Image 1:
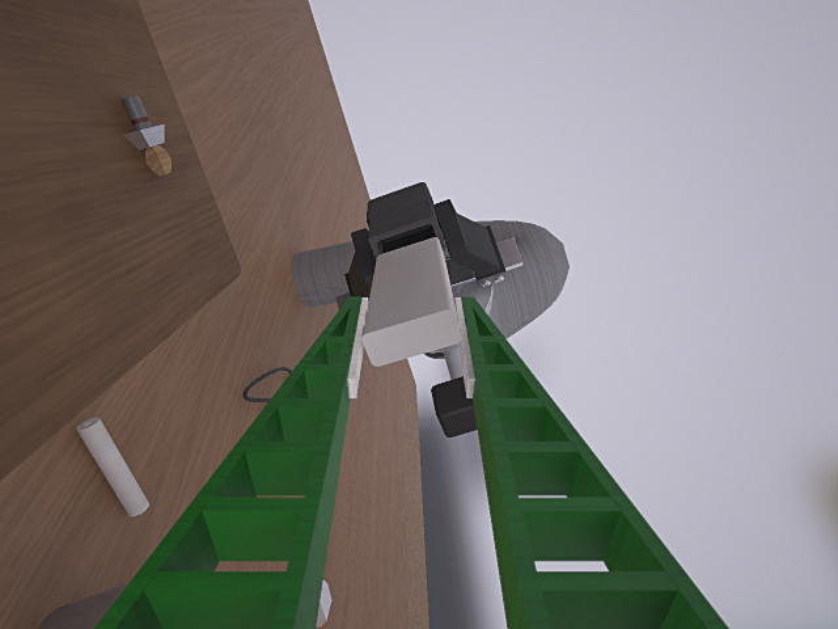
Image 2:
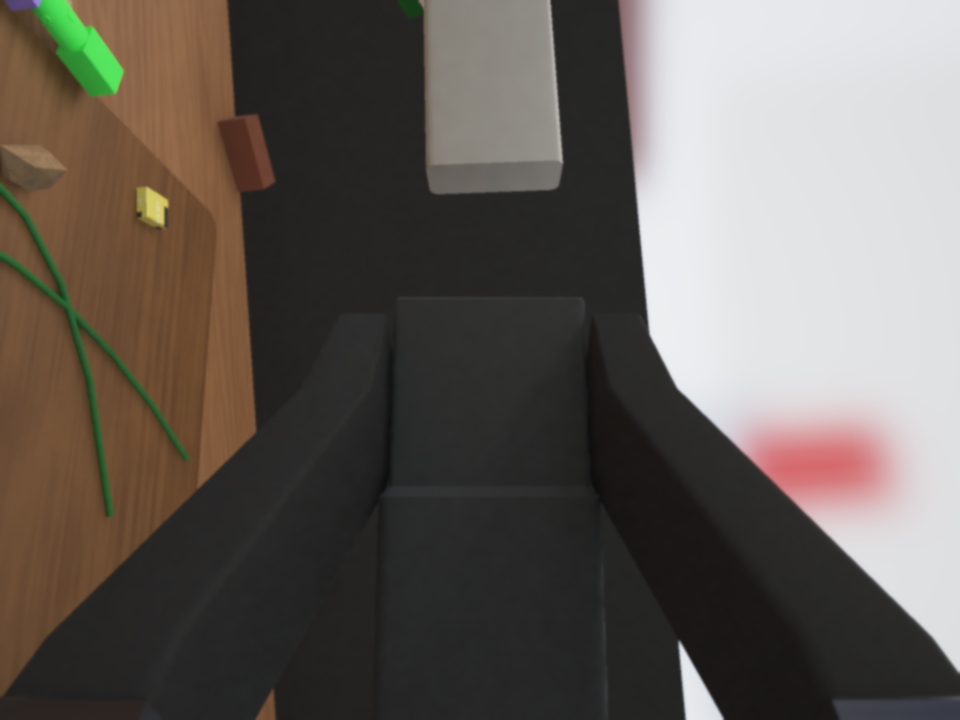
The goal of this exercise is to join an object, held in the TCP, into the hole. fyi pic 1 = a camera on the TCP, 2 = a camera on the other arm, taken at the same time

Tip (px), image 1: (410, 258)
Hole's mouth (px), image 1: (407, 244)
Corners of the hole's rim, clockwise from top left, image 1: (375, 242), (431, 222), (439, 246), (383, 264)
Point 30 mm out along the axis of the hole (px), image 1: (411, 268)
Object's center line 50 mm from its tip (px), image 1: (411, 310)
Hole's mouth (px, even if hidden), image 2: (489, 310)
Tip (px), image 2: (494, 177)
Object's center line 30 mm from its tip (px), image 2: (488, 46)
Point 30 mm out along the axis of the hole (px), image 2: (489, 156)
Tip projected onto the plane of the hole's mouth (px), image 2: (494, 315)
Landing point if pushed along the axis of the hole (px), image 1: (407, 236)

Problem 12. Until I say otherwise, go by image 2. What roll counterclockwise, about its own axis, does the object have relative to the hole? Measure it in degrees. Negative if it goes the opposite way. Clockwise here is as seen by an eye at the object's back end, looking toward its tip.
-0.2

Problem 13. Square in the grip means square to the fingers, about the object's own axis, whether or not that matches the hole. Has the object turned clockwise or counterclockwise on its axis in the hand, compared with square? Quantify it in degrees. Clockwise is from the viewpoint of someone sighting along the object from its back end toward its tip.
Counterclockwise, 18.2 degrees

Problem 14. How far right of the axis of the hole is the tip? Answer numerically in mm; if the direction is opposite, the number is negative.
0.9

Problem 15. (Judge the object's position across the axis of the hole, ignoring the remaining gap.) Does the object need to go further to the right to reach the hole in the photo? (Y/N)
N

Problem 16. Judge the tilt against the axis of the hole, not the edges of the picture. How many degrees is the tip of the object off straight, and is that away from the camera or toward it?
3.0°, toward the camera

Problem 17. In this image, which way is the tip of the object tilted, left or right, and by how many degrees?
Right, 2.2 degrees

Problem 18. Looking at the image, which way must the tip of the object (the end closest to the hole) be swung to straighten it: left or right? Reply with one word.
left

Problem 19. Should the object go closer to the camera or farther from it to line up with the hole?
Closer
